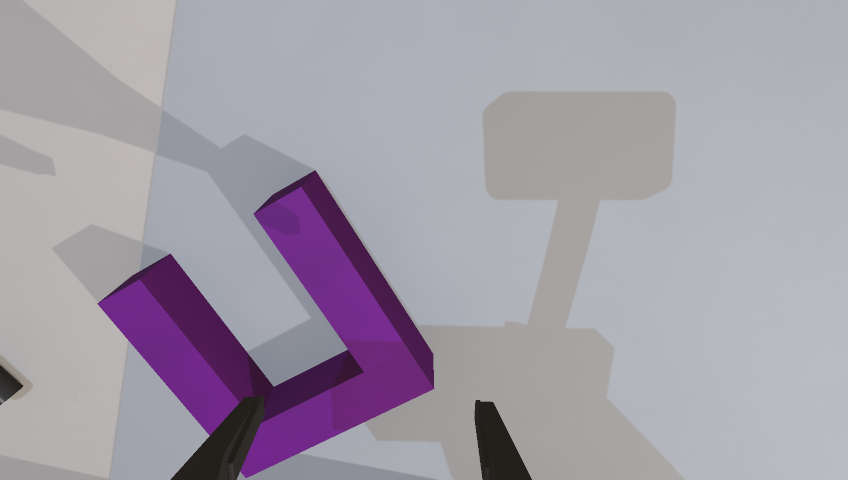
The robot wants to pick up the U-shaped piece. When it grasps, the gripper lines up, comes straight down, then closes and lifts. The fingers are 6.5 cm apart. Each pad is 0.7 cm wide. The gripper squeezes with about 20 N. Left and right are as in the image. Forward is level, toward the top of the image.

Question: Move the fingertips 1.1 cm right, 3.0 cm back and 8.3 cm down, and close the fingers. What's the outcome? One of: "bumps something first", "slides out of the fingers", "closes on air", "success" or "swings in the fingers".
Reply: success

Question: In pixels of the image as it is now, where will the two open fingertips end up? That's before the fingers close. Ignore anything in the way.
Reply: (341, 347) and (480, 350)

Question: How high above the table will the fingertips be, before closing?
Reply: 1.8 cm
